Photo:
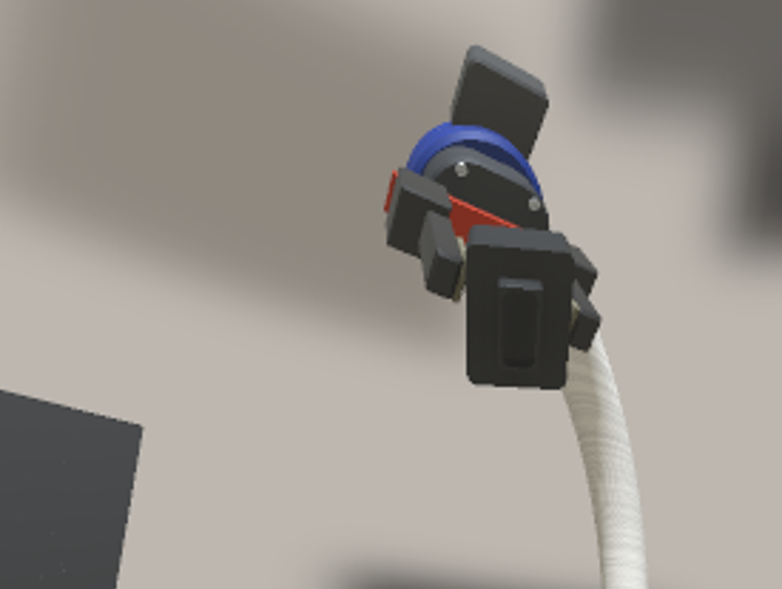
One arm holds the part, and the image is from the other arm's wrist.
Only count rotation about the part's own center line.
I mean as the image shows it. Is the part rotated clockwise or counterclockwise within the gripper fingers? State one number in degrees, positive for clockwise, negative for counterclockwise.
-19
